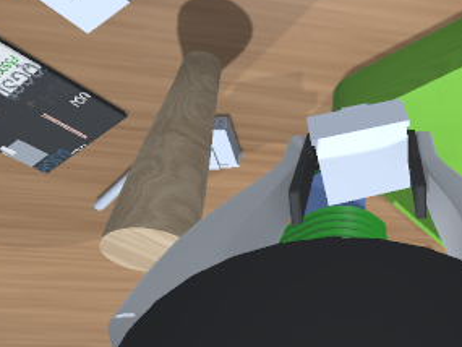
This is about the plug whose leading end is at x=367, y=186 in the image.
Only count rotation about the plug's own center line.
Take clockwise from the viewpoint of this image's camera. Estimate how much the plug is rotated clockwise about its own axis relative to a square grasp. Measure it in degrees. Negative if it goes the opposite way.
-11
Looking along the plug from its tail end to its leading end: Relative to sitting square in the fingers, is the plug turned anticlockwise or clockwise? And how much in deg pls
Anticlockwise, 11 degrees
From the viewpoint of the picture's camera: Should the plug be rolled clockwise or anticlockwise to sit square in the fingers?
Clockwise
